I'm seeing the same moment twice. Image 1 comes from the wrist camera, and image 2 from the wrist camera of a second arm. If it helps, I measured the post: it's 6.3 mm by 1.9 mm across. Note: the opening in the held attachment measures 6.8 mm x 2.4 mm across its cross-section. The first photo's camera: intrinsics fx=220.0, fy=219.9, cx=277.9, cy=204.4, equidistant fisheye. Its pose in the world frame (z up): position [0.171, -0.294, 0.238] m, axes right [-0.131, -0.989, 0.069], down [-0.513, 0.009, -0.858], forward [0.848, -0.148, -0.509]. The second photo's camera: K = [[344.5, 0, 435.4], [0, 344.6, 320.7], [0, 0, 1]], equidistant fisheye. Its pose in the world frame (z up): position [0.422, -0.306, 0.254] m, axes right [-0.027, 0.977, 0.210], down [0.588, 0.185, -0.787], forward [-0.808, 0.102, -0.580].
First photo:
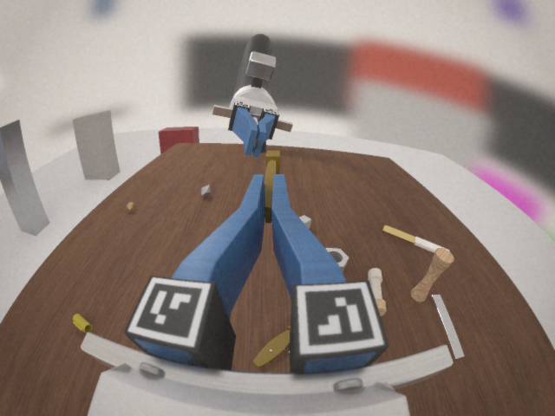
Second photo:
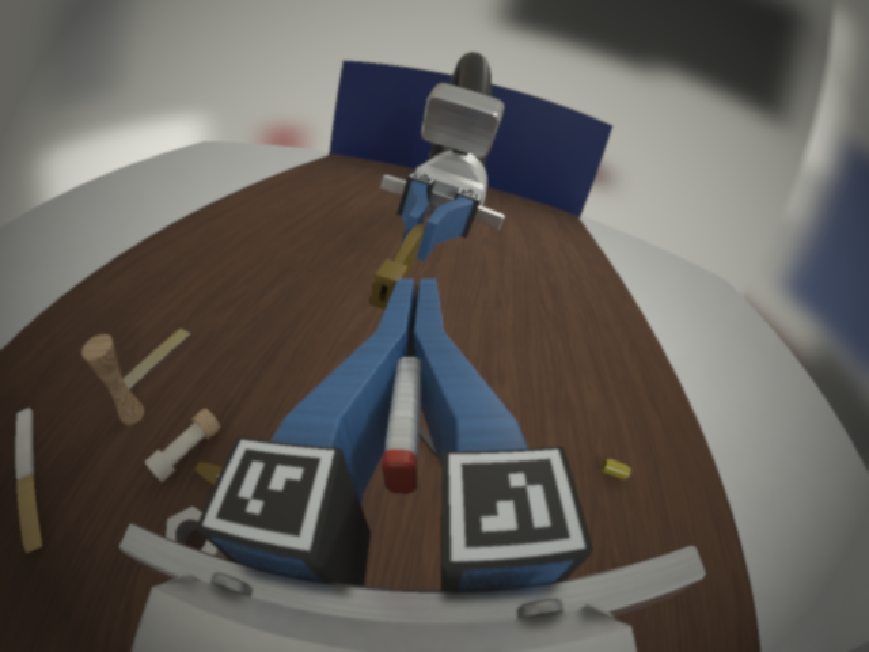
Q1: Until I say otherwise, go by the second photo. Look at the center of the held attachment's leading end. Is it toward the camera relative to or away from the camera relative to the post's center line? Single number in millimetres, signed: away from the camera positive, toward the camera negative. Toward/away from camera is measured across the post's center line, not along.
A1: 7.4

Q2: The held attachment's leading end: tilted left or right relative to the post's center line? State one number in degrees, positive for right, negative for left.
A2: -8

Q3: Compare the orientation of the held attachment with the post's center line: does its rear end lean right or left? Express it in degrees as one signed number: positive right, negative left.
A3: 8

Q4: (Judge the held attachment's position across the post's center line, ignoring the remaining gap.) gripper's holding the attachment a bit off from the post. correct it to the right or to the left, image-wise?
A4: to the right

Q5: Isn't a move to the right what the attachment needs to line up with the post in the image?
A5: Yes

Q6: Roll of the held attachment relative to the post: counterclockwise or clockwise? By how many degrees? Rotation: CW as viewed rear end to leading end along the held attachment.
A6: Counterclockwise, 16°

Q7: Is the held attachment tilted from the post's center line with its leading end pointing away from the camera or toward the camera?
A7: Away

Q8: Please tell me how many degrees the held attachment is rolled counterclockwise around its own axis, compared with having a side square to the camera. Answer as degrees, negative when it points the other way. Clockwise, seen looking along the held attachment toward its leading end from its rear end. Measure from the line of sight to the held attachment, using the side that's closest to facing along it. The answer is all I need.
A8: -16

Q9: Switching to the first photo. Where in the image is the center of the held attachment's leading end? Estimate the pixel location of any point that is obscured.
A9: (273, 159)

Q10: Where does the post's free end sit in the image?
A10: (256, 145)

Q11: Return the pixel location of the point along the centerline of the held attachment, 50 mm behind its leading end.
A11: (270, 192)

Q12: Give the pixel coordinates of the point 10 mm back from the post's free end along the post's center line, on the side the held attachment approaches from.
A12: (256, 150)

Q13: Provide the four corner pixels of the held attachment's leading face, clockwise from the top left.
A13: (267, 150), (280, 150), (279, 167), (267, 167)

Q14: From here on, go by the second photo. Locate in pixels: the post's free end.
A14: (419, 292)

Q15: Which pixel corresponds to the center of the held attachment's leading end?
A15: (383, 293)

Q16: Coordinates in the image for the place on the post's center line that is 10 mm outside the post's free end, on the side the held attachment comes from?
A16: (420, 280)

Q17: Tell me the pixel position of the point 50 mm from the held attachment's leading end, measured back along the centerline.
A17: (413, 244)

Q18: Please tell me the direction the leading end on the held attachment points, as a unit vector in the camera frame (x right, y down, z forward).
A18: [-0.16, 0.54, -0.83]

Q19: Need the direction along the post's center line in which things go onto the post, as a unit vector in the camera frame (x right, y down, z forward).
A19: [-0.01, 0.51, -0.86]

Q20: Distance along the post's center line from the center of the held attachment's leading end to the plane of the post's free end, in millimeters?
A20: 8.3 mm

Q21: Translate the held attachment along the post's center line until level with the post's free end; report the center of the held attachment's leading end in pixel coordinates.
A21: (379, 304)

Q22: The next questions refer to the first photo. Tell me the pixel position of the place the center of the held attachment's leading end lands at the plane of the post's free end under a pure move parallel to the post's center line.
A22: (272, 154)
